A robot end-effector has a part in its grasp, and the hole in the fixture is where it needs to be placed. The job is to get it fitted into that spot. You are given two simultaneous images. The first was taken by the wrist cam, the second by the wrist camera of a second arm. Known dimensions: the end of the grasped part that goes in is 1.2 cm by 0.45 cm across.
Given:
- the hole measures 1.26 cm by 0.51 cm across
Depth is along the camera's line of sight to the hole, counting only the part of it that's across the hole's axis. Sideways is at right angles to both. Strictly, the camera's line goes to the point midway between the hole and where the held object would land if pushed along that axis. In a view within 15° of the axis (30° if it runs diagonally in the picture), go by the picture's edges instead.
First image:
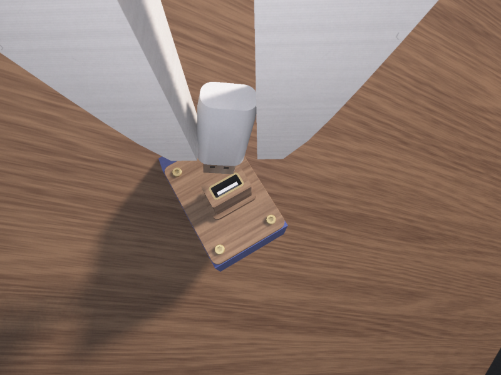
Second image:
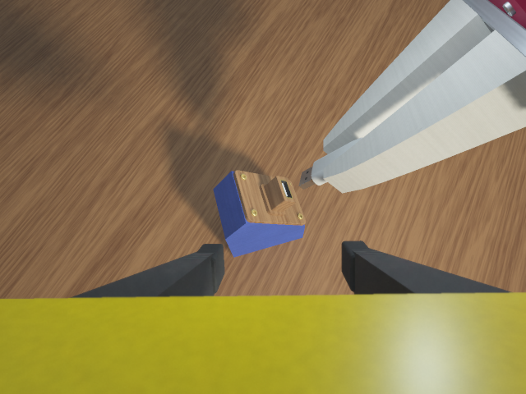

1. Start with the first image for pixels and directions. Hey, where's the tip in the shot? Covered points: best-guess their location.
(218, 168)

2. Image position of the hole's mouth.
(226, 186)

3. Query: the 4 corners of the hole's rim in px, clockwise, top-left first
(210, 188), (236, 174), (242, 183), (216, 198)

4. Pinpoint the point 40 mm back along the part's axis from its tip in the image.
(227, 108)

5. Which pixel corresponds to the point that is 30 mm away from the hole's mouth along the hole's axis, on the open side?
(218, 158)

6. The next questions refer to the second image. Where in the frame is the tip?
(302, 180)

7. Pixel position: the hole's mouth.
(286, 189)

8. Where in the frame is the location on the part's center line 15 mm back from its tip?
(320, 171)

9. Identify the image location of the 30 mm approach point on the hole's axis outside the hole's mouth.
(319, 162)

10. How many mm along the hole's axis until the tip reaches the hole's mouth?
10.9 mm

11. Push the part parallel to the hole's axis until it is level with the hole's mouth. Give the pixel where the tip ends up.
(291, 189)

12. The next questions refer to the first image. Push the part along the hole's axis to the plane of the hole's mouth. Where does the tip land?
(221, 177)

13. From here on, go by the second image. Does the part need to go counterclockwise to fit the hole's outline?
Yes

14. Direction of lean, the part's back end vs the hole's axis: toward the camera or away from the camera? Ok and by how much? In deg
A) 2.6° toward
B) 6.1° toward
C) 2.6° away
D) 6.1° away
B

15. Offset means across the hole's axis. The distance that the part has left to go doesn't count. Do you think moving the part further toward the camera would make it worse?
No

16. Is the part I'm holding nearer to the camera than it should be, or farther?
It's farther than it should be.

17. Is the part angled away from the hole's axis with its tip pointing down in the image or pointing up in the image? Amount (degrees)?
up, 8.8°

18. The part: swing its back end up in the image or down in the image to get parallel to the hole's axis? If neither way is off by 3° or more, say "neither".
up
